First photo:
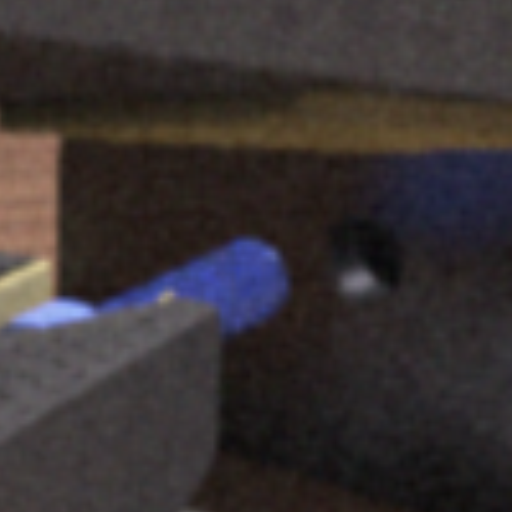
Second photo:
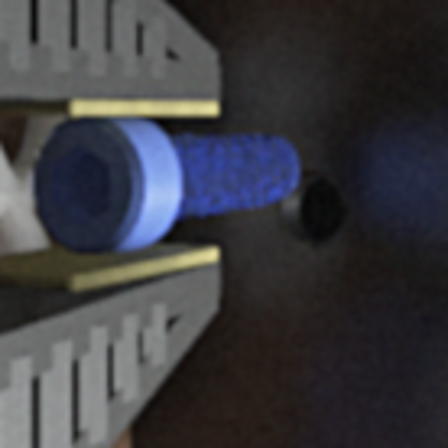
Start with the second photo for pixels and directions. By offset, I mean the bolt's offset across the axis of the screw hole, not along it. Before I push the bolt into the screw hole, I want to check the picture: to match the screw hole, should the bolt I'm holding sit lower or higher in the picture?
lower
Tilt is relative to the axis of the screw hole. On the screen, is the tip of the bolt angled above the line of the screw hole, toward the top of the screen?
Yes
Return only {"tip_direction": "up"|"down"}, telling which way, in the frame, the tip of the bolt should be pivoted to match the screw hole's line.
{"tip_direction": "down"}
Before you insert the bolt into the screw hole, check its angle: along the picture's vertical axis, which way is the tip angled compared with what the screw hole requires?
Up
